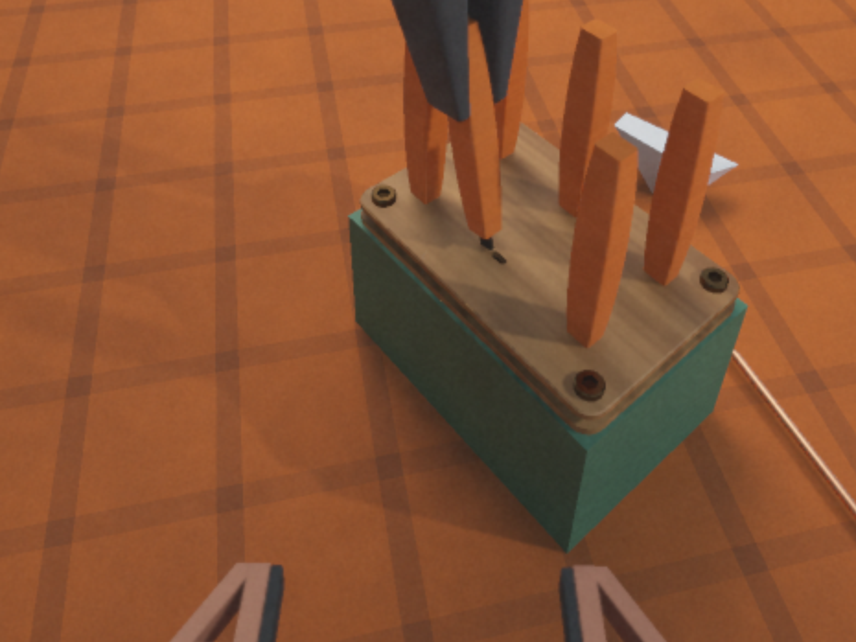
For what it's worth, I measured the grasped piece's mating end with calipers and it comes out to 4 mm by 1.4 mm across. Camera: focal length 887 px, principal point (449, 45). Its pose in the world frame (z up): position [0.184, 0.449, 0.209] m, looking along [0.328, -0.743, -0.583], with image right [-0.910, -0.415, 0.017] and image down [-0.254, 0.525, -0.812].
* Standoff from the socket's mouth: 0.0010 m

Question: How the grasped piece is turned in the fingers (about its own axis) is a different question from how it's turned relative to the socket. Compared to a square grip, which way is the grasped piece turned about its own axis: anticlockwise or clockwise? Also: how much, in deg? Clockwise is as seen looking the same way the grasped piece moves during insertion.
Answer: Hard to tell from this view: somewhere between 17.0 degrees clockwise and 16.0 degrees anticlockwise. A closer look or another angle would help.
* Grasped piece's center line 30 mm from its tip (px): (473, 138)

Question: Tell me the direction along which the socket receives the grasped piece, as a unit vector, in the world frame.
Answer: [0.00, 0.00, -1.00]

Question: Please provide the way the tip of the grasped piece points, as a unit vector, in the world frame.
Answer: [-0.18, 0.08, -0.98]

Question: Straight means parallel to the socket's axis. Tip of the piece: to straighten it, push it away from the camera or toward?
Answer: Away
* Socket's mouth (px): (498, 257)

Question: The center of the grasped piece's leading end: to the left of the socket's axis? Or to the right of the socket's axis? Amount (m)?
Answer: Left, 0.0029 m
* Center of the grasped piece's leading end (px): (487, 246)

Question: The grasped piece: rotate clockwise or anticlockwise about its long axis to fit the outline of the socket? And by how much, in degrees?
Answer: Hard to tell from this view: probably between 5.0 degrees clockwise and 27.0 degrees anticlockwise. A closer look or another angle would help.

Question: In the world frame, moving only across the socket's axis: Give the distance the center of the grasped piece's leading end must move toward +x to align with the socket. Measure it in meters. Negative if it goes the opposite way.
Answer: -0.0035
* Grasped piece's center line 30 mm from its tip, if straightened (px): (493, 150)
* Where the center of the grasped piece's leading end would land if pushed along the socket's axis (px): (487, 248)

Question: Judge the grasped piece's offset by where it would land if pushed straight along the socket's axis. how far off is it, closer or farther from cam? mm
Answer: farther, 2.4 mm

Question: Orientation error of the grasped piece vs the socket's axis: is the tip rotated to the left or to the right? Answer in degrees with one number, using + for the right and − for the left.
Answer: 8.4

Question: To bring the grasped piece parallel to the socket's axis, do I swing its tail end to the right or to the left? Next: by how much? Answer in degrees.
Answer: Right, 8.4 degrees
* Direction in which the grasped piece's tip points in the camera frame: [0.12, 0.88, 0.45]

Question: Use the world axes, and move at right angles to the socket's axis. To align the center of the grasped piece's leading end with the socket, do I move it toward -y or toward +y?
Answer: +y
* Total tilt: 11.5 degrees
